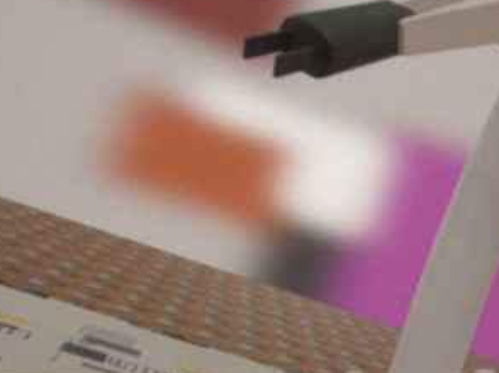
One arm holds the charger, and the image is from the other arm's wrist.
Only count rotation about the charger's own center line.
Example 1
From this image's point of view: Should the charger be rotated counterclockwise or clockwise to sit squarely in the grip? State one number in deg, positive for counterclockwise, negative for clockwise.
18
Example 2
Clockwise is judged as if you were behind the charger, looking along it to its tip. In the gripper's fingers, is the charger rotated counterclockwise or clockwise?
counterclockwise
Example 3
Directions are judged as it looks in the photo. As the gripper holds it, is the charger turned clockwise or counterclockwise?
clockwise
